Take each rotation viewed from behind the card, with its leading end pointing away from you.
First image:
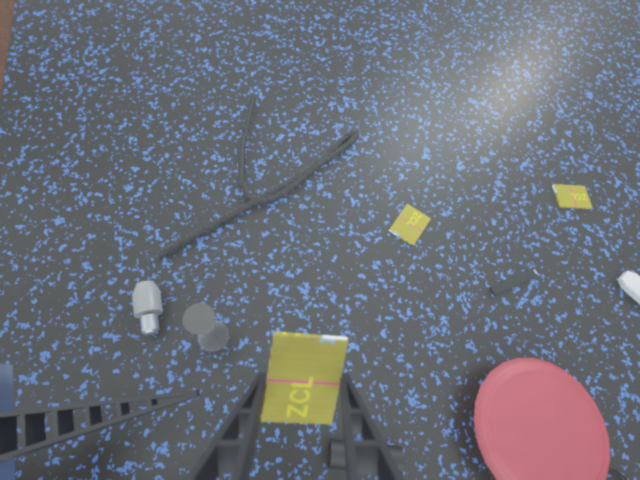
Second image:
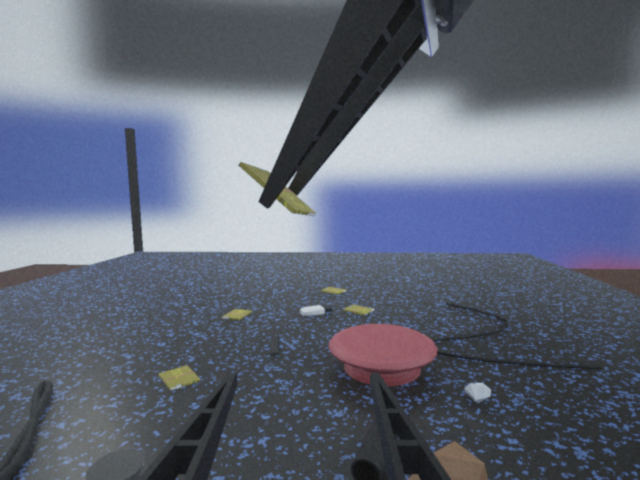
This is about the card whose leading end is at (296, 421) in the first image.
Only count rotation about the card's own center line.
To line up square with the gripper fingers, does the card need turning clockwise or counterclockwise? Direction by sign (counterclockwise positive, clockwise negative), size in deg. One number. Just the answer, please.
-8
